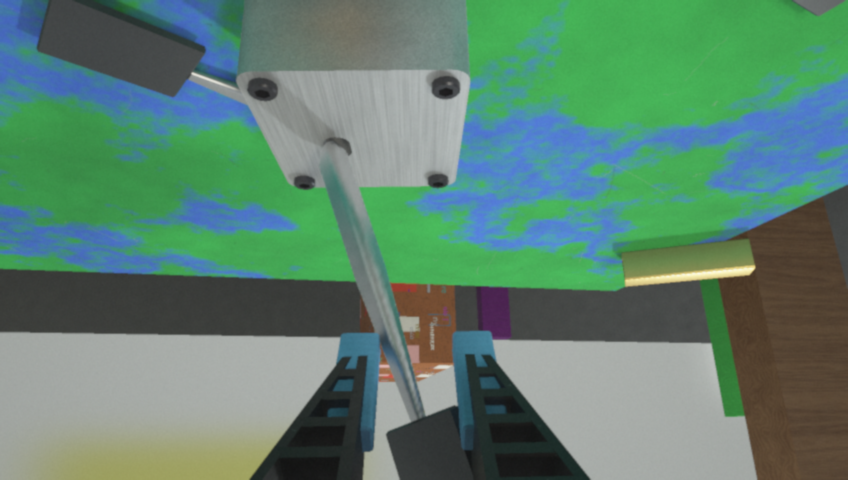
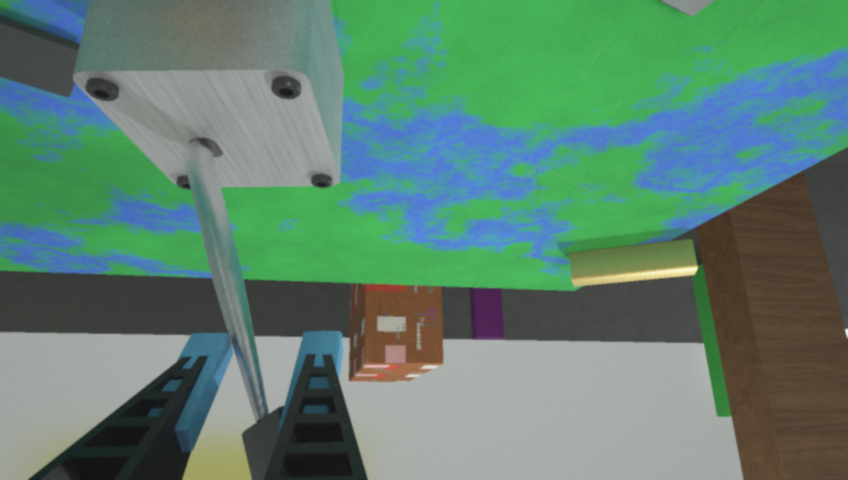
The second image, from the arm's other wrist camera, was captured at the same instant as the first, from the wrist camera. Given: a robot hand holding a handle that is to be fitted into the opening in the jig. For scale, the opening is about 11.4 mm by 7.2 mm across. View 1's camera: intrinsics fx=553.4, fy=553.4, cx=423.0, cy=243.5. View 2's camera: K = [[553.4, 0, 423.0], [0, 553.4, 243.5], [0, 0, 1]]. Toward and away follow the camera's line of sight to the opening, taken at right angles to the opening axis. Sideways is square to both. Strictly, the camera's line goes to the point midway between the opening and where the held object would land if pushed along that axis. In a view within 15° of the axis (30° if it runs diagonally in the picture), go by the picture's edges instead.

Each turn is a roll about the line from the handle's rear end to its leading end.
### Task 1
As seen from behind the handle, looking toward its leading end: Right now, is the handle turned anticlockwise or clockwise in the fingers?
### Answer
Clockwise
